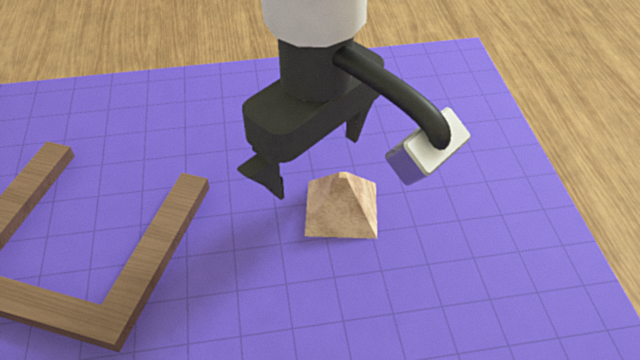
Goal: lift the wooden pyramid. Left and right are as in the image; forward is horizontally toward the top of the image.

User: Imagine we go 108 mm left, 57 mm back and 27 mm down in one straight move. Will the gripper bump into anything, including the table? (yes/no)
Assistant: yes
